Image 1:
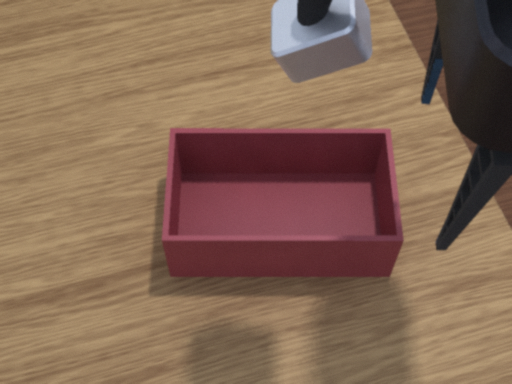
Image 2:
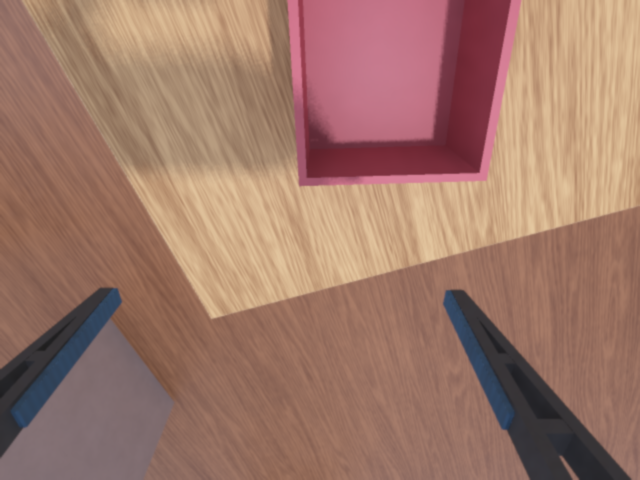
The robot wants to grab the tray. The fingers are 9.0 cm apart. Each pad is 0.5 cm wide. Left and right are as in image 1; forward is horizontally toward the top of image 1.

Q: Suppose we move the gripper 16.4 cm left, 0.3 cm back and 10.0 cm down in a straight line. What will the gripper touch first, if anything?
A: The tray
